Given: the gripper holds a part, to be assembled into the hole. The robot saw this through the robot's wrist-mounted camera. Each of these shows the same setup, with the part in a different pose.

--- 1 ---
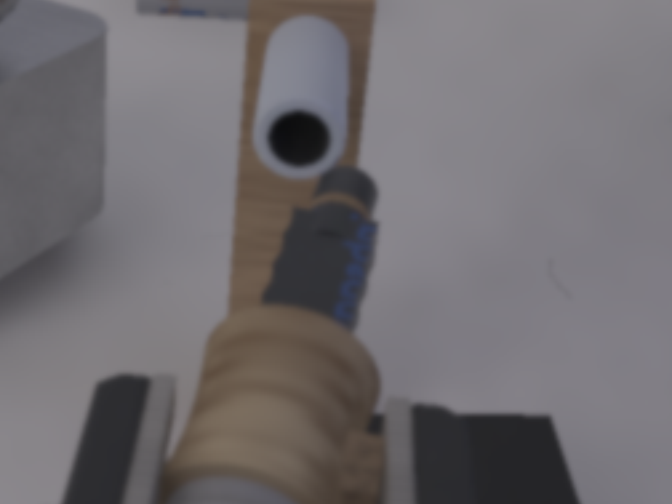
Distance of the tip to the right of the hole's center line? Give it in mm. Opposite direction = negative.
5.0

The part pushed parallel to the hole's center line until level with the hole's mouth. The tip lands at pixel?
[349, 152]

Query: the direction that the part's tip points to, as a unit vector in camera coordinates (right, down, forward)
[0.26, -0.61, 0.75]

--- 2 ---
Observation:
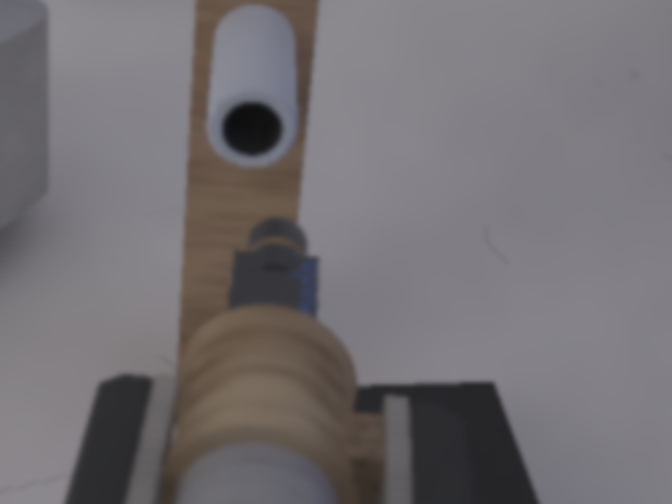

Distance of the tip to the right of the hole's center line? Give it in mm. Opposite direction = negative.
2.6

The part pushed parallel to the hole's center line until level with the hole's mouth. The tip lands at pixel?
[277, 186]

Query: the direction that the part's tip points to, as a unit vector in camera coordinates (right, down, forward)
[0.09, -0.44, 0.90]

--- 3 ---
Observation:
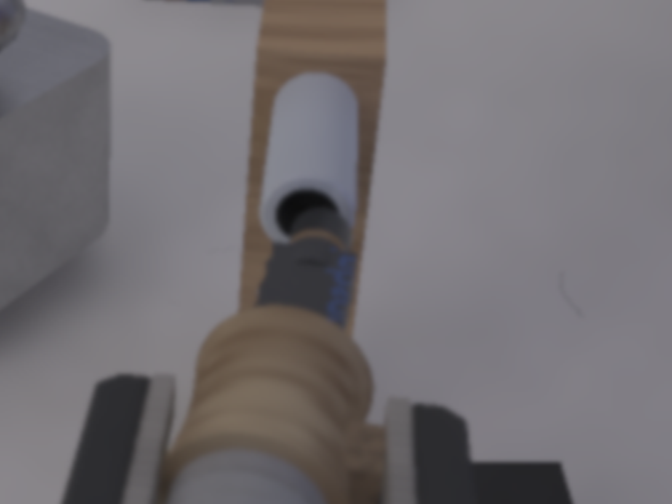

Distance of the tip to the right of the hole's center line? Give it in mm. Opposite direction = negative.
1.6

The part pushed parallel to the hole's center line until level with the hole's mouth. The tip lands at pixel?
[323, 228]

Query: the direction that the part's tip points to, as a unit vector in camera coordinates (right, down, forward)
[0.20, -0.47, 0.86]

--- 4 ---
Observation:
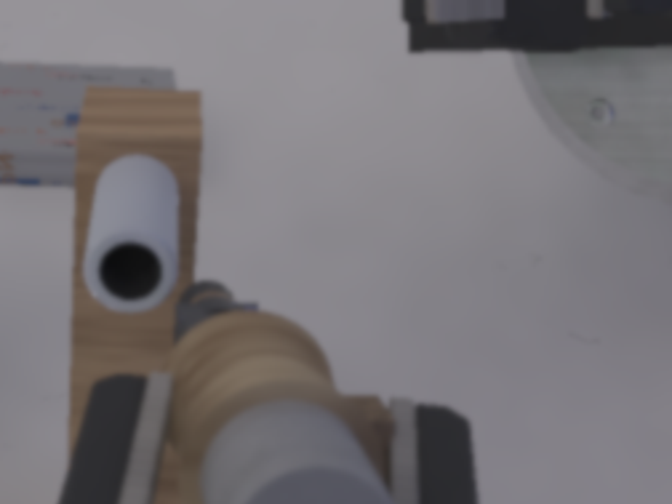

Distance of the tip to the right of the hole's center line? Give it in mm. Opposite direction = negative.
7.6

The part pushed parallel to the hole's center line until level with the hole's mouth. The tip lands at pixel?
[205, 305]

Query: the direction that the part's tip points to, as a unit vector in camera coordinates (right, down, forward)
[-0.13, -0.22, 0.97]

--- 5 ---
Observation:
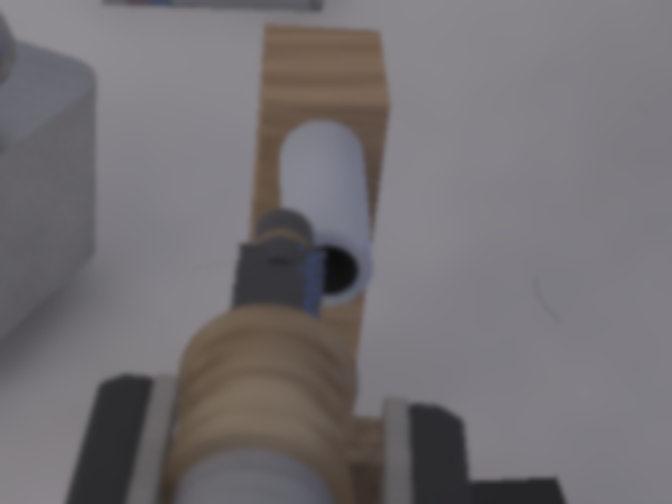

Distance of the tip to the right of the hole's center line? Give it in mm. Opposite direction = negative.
-4.2

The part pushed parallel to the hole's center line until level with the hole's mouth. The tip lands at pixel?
[283, 224]

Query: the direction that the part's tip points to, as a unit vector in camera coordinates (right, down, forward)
[0.10, -0.47, 0.88]

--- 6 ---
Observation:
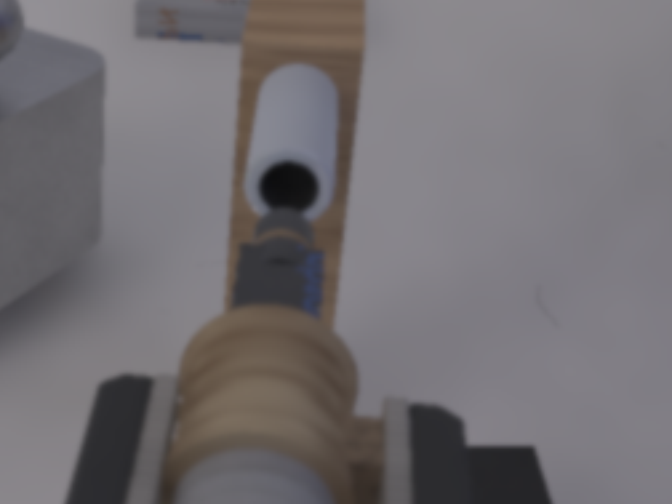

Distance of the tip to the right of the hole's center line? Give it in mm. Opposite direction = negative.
0.0

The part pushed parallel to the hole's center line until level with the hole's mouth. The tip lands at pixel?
[288, 188]

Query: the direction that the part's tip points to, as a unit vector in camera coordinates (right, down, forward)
[0.10, -0.47, 0.88]

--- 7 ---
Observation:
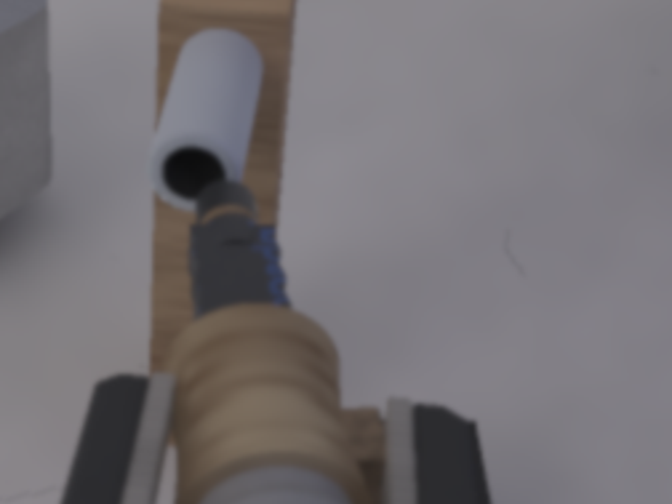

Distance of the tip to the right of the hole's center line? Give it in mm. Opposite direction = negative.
3.7

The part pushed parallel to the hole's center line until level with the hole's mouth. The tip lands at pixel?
[227, 195]

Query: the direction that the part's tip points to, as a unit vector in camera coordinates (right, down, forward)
[-0.07, -0.56, 0.83]
